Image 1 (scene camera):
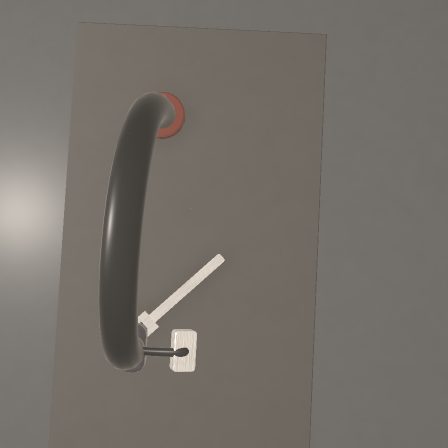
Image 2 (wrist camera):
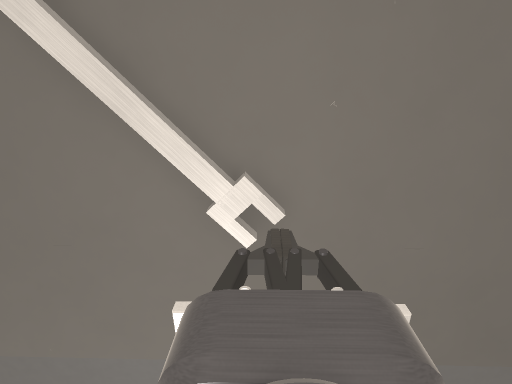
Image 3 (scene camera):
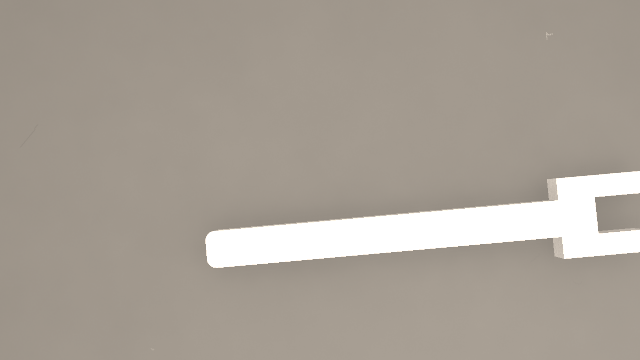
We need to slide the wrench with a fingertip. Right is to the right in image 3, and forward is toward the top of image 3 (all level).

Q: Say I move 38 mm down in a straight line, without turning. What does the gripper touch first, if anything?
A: The wrench
